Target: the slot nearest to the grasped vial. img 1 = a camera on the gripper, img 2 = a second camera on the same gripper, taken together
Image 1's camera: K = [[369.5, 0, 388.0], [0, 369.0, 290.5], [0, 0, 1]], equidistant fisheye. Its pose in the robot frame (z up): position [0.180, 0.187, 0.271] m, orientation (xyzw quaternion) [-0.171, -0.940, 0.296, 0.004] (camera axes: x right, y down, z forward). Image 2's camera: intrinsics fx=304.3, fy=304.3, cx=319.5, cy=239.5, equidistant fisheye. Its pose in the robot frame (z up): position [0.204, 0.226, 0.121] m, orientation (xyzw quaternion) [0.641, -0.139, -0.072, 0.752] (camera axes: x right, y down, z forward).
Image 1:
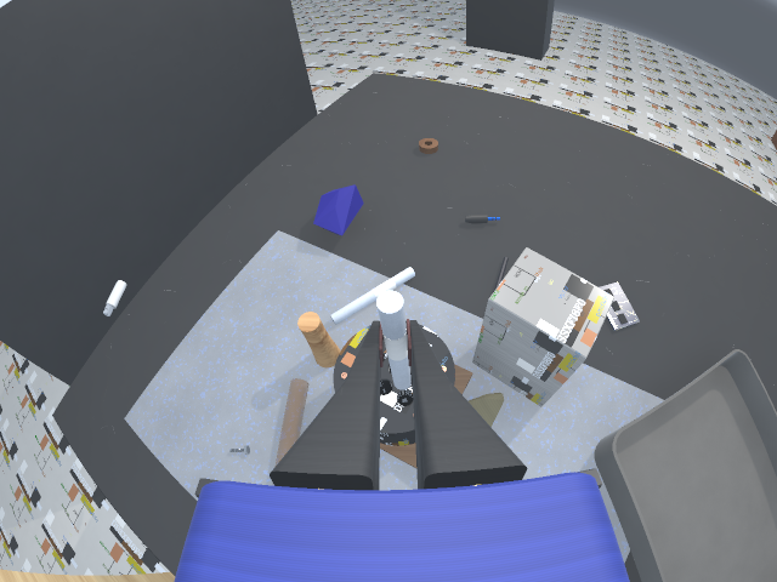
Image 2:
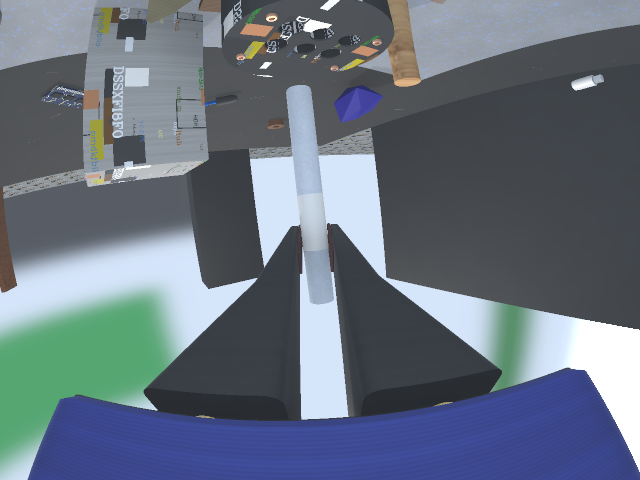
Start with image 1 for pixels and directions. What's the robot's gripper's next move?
It's lined up and straight, so slide it straight in.
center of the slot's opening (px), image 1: [404, 398]
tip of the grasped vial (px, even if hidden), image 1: [402, 382]
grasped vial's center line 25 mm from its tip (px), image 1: [399, 365]
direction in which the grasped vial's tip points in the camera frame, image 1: [0.09, 0.56, 0.82]
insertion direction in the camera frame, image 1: [0.09, 0.56, 0.82]
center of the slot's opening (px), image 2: [292, 28]
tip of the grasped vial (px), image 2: [298, 89]
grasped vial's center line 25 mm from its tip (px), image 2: [305, 150]
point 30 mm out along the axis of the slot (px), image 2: [299, 92]
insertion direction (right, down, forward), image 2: [-0.12, -0.98, -0.14]
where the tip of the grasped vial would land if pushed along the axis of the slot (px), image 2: [291, 29]
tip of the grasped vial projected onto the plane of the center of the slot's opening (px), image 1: [405, 397]
